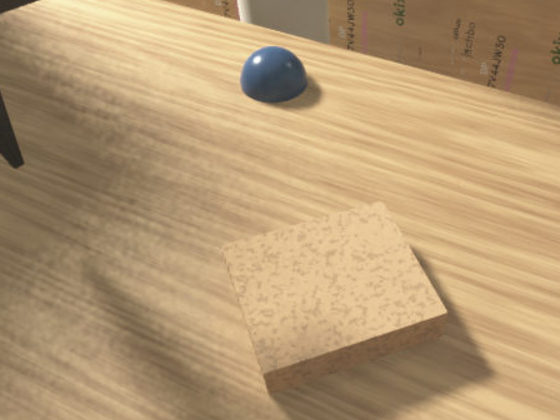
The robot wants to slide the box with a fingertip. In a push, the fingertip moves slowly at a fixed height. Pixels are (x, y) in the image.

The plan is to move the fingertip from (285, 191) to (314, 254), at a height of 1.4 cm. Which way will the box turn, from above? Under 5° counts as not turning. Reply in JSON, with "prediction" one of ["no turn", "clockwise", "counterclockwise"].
{"prediction": "no turn"}

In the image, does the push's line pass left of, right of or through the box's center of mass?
Through it

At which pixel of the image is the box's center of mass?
(330, 290)

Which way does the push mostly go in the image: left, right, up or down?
down
